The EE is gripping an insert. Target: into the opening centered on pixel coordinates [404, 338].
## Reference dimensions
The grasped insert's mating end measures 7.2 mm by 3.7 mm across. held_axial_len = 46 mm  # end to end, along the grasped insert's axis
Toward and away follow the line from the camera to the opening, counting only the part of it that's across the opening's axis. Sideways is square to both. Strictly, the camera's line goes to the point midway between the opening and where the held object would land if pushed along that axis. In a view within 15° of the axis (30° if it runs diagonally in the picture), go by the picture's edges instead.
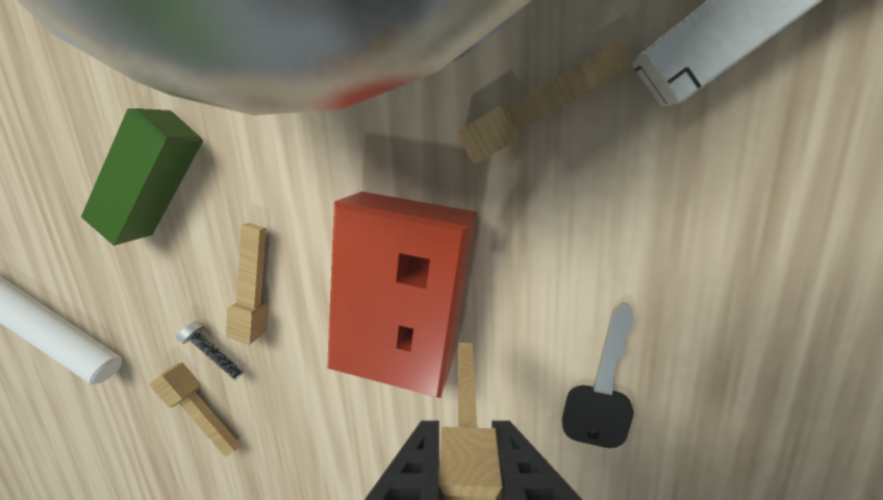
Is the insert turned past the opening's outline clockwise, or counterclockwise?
counterclockwise

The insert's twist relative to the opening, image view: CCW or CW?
CCW

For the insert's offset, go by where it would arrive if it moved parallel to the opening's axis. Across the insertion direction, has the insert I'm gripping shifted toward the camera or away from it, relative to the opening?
It has shifted toward the camera.

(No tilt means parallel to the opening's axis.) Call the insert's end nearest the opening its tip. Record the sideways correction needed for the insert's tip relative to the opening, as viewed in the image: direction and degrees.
Right, 9°

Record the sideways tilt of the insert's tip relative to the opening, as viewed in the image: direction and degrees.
Left, 9°

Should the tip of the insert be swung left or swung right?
It should be swung right.

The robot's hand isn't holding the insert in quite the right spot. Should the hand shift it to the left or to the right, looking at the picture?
It should shift it to the left.

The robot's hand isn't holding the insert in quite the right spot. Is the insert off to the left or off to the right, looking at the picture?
It's off to the right.

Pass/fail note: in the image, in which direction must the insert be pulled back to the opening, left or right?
Left
